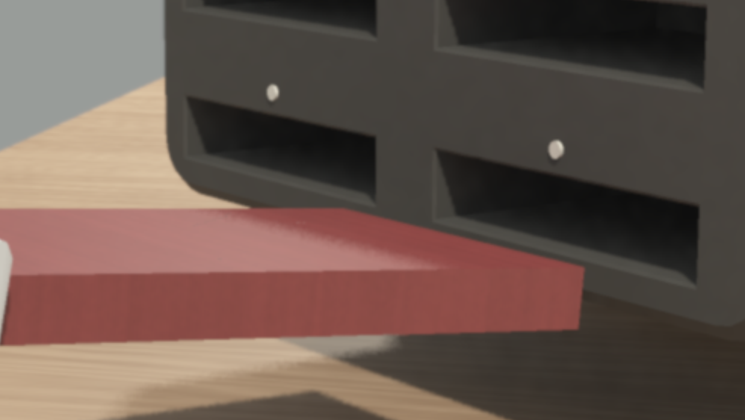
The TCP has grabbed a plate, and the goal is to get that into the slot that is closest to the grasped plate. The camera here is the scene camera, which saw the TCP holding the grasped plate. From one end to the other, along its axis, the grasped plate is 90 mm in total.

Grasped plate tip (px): (454, 265)
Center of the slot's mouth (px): (555, 213)
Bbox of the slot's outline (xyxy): [433, 150, 697, 285]
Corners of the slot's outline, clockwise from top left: (434, 150), (697, 206), (694, 285), (433, 219)
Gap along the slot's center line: 14.8 mm
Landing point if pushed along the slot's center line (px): (555, 250)

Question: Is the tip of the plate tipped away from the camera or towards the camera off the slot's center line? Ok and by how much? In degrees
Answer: Away, 1 degree

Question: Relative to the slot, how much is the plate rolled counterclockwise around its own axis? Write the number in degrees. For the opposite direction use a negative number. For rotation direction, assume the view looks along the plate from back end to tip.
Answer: 1

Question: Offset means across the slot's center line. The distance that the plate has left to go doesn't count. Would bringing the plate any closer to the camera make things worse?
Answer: No

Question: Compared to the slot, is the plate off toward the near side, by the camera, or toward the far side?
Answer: Toward the far side, 1.0 mm.

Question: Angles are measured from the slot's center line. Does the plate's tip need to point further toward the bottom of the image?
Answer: No
